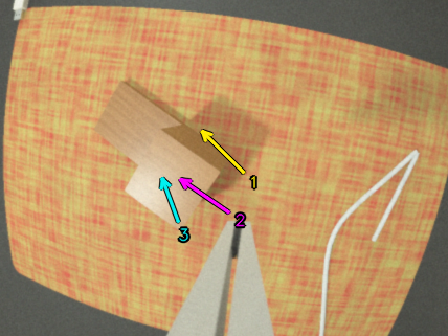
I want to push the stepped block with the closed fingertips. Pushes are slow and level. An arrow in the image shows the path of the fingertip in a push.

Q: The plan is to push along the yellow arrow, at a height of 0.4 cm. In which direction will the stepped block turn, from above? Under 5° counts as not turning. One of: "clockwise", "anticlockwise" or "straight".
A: anticlockwise
